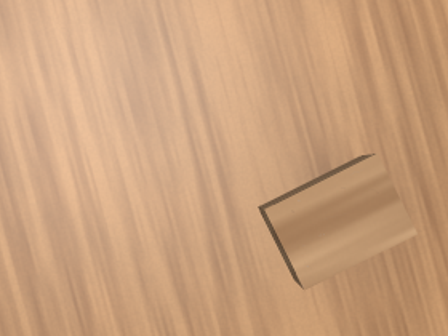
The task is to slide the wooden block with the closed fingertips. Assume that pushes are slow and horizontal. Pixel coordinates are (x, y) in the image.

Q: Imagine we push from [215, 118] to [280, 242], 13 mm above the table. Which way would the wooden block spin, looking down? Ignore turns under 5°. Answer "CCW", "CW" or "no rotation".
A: CCW
